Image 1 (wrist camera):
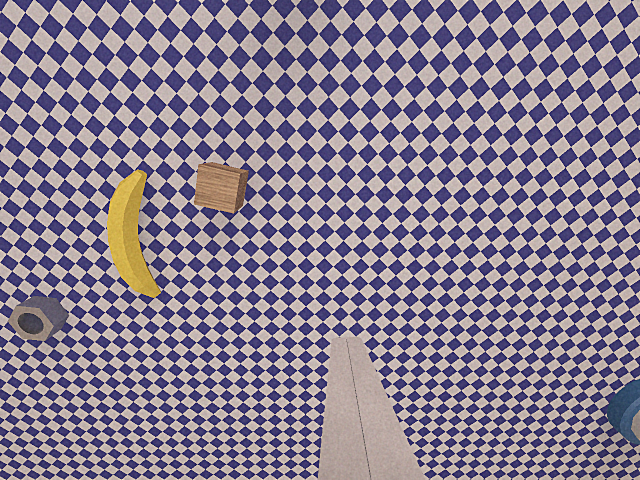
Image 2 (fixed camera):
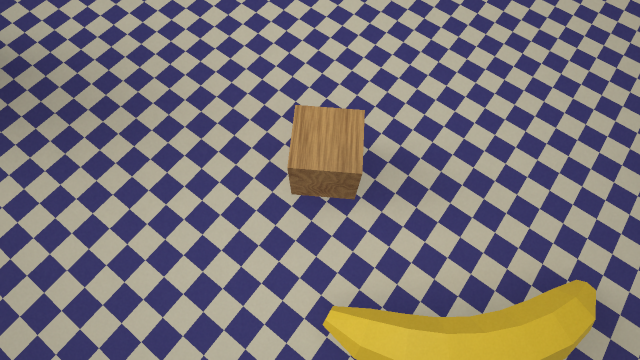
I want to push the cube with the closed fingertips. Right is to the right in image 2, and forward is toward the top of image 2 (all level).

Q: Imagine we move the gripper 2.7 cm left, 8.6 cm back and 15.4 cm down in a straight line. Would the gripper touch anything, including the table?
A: Yes
